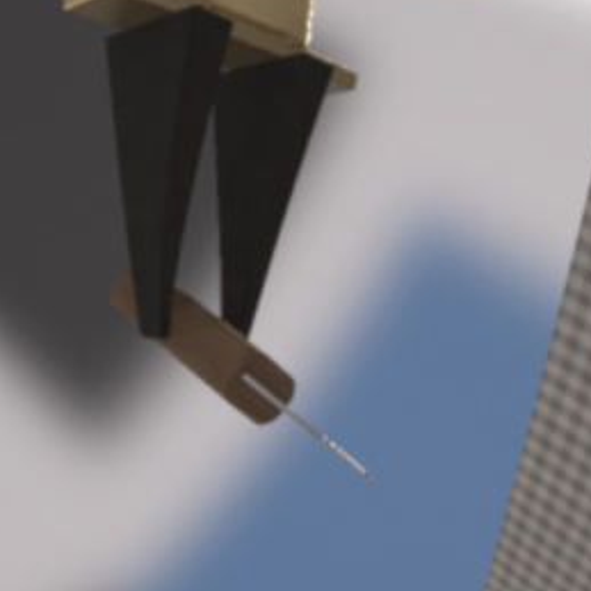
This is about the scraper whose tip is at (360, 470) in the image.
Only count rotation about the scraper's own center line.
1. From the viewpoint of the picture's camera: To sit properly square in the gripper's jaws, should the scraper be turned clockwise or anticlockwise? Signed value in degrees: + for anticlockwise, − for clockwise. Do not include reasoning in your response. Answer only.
24.2
